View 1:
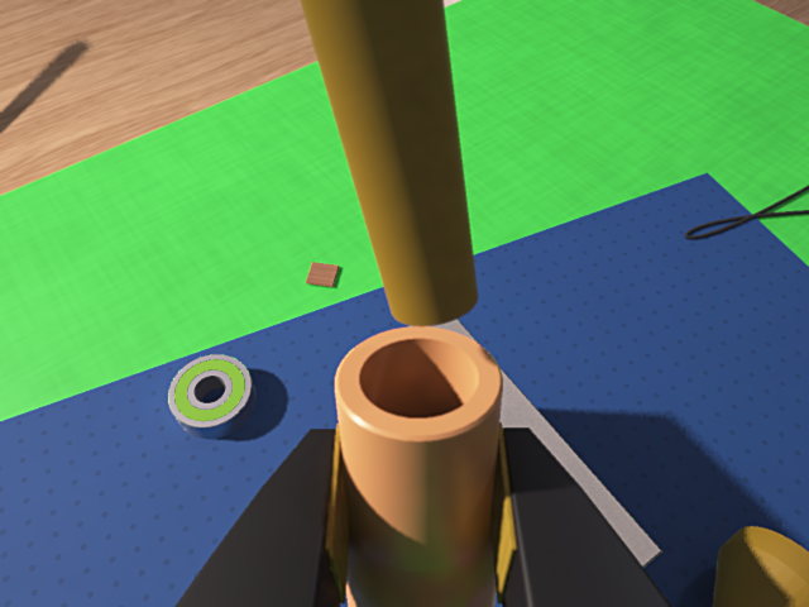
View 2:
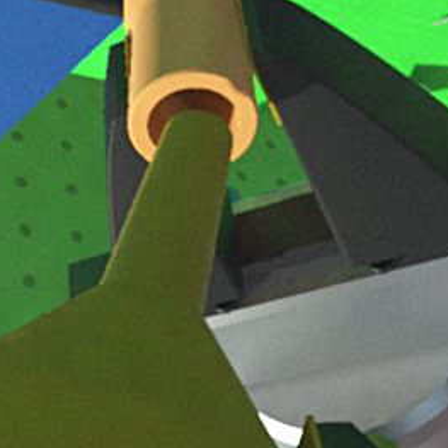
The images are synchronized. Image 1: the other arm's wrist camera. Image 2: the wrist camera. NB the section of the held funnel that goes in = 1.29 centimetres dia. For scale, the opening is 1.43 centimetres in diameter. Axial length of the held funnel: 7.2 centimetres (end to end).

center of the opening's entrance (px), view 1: (418, 375)
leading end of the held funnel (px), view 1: (434, 302)
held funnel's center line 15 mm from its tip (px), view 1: (409, 179)
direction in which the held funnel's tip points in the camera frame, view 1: [0.20, 0.85, 0.48]
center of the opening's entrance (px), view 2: (192, 125)
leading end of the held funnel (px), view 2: (198, 139)
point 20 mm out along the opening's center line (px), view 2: (196, 213)
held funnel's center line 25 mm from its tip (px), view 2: (162, 258)
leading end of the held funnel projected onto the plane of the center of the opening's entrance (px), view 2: (196, 105)
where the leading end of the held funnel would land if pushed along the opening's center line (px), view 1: (433, 357)
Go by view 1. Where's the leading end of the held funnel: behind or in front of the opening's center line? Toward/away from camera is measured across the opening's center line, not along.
behind
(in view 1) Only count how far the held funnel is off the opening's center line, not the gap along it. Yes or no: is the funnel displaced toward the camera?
No
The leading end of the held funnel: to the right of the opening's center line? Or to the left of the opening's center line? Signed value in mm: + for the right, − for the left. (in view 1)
+2
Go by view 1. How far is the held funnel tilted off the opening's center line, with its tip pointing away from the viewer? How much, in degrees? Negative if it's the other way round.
-5
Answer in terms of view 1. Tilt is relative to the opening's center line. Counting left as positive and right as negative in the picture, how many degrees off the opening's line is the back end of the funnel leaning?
10°
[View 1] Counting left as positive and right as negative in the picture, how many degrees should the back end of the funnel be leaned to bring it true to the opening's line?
-10°
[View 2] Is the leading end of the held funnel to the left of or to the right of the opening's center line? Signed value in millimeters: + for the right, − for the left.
+1
